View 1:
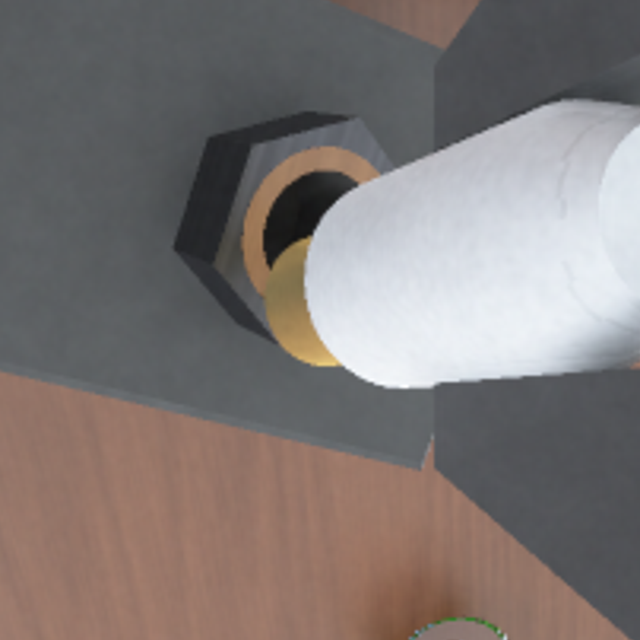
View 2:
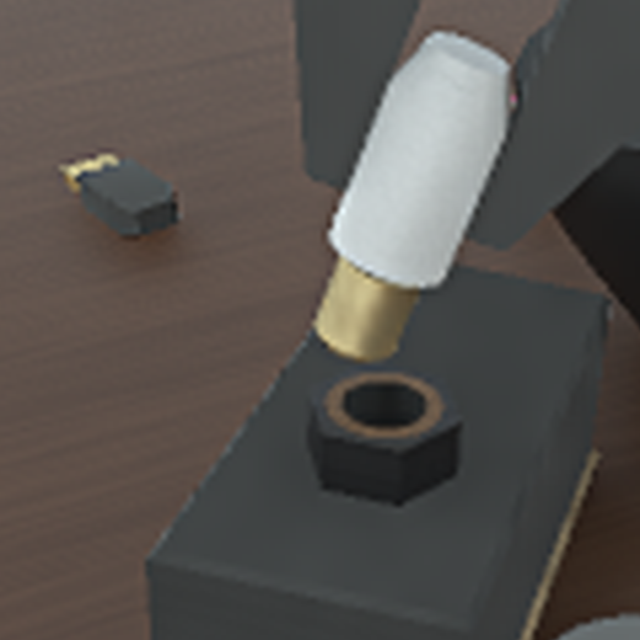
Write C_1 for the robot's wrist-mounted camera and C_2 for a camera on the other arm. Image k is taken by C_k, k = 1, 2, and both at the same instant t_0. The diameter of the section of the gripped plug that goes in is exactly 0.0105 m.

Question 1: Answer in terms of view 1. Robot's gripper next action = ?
Tilt the gripped plug's rear end 15 deg toward the bottom of the picture and 10 deg to the far side, pivoting on its tip. Move the gripped plug 5.4 mm toward the top of the picture and 1.8 mm to the far side. Then guide it straight in.
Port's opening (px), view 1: [319, 234]
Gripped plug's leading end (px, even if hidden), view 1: [316, 303]
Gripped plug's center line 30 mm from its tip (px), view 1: [538, 249]
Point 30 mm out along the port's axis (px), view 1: [550, 305]
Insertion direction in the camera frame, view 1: [-0.34, -0.30, 0.89]
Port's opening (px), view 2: [384, 404]
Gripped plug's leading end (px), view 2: [350, 346]
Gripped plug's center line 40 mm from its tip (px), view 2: [465, 65]
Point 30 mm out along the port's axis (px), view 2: [393, 197]
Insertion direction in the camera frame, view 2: [-0.14, 0.80, 0.59]
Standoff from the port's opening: 6.5 mm
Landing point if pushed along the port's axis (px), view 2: [349, 387]
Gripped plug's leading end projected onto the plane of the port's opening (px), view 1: [280, 287]

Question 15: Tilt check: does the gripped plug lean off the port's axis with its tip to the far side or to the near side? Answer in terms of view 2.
Near side
